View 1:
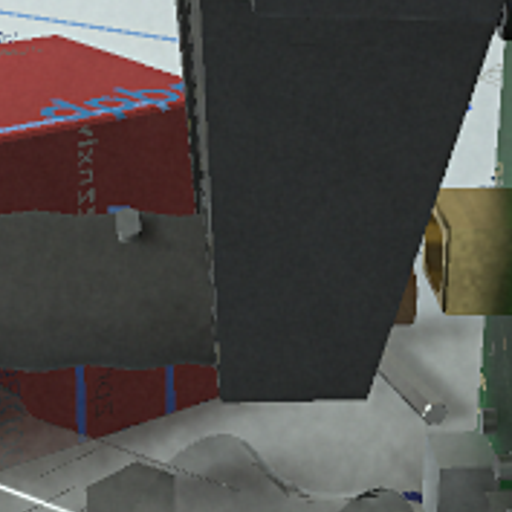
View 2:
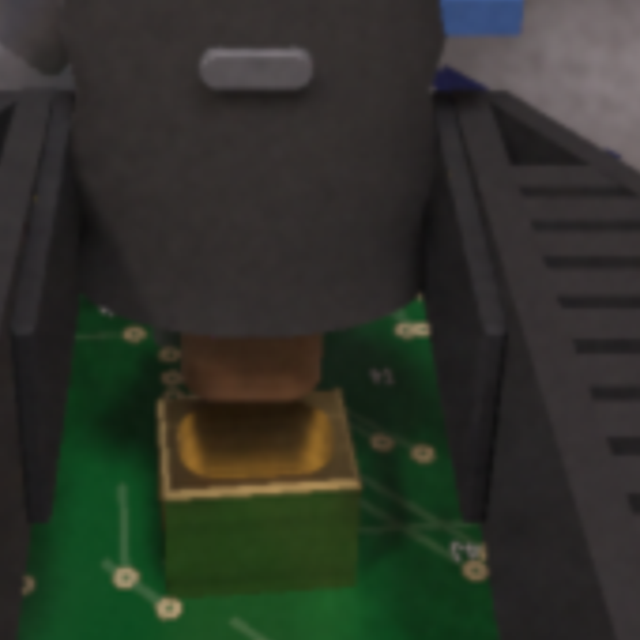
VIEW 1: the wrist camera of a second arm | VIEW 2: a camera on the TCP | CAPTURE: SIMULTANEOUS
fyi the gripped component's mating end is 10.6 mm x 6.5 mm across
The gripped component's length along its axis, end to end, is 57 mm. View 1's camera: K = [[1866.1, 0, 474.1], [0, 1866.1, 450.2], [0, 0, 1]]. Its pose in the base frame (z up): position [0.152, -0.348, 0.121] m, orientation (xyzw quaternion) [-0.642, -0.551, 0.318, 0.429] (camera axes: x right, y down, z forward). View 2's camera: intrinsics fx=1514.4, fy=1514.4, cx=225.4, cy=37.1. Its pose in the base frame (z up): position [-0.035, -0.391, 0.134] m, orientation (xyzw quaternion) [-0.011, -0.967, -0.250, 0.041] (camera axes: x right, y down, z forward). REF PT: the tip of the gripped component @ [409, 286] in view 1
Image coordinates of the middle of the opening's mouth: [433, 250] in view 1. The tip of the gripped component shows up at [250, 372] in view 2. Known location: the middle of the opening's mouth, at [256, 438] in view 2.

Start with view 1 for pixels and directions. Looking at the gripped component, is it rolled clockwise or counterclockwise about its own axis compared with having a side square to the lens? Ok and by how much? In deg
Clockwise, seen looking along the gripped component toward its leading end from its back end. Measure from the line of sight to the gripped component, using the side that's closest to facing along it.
25.8° clockwise

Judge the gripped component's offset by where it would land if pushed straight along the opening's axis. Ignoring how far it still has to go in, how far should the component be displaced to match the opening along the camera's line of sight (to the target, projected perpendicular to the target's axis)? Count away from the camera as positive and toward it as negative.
-1.5 mm

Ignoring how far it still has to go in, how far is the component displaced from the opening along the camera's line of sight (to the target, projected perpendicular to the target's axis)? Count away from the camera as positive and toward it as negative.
+1.5 mm

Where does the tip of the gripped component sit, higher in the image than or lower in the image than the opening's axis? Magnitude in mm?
4.1 mm lower

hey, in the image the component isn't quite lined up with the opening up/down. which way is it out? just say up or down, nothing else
down
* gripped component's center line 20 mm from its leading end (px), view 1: [233, 288]
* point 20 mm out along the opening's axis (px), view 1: [256, 250]
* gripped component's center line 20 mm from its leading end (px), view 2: [252, 154]
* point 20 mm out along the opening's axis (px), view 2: [258, 220]
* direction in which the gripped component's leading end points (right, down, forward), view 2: [0.00, 0.88, 0.48]
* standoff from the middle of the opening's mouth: 2.5 mm
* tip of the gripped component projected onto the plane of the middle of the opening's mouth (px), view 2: [250, 398]
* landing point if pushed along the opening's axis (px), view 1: [431, 286]
